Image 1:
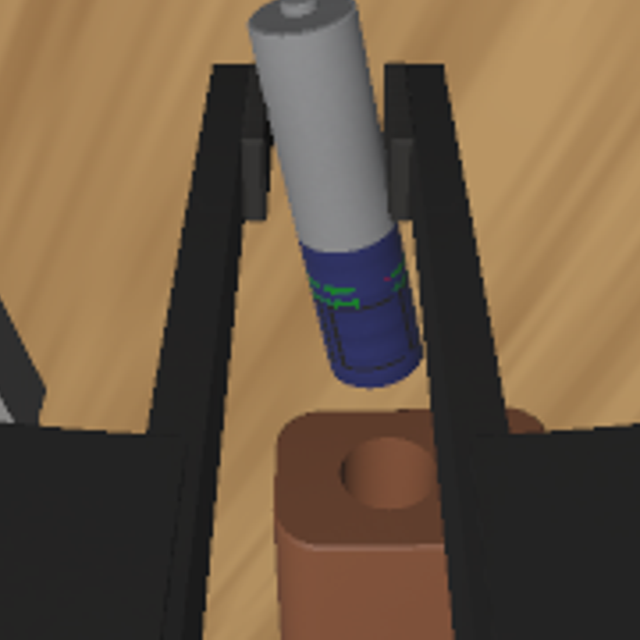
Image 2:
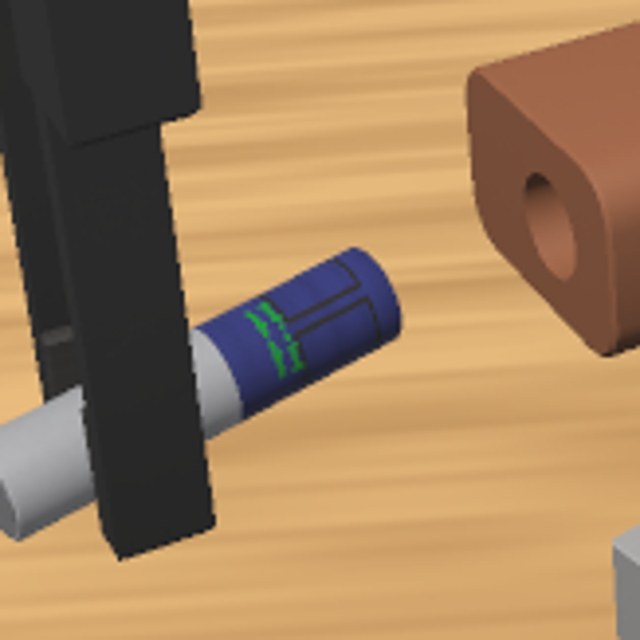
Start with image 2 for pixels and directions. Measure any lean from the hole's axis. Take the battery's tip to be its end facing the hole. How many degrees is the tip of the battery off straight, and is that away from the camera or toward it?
6°, away from the camera
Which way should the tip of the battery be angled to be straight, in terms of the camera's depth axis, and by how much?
Toward the camera, 6°
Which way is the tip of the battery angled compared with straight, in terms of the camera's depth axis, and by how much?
Away from the camera, 6°
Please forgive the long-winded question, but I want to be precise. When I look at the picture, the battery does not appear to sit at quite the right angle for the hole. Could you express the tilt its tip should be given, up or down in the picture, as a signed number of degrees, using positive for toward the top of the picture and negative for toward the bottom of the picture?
-9°
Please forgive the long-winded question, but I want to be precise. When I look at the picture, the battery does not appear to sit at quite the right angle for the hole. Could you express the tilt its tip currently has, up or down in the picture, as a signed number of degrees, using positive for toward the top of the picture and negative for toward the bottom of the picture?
+9°
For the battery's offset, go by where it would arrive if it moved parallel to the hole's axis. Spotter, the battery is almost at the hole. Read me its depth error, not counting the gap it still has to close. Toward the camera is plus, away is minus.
+1.6 mm
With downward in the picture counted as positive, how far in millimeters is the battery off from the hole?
+1.1 mm
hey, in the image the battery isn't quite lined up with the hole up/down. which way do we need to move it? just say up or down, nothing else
up
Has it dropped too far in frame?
Yes
